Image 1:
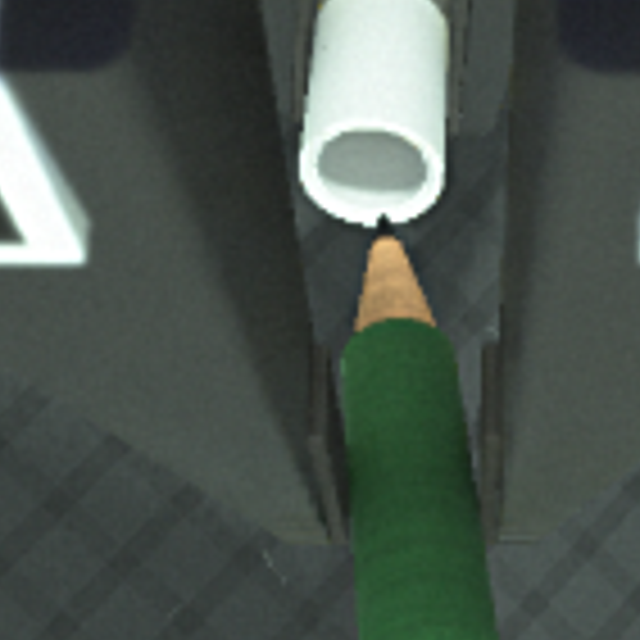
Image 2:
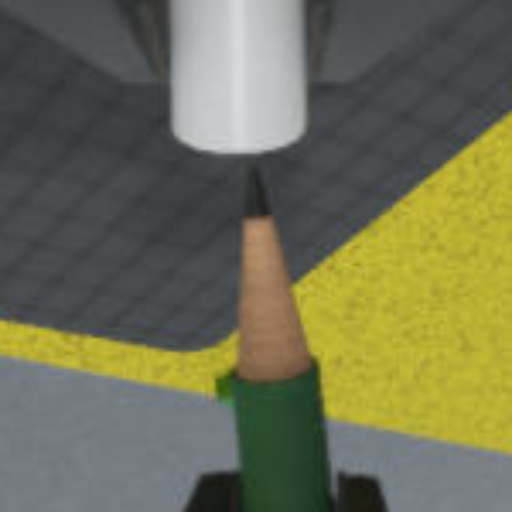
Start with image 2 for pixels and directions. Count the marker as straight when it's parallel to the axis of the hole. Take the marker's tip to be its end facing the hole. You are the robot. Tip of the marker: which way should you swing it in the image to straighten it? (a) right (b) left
a
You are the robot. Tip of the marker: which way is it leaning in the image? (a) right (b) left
b
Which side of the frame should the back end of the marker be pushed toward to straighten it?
Left
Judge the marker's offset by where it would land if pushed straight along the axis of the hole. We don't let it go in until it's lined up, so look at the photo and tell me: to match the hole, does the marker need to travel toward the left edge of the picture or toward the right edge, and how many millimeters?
Toward the left edge, 2.3 mm
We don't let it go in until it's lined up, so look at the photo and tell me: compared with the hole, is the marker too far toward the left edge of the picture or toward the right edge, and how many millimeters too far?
Toward the right edge, 2.3 mm
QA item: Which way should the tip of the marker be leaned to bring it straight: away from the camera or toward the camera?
The tip should be leaned 14° toward the camera.
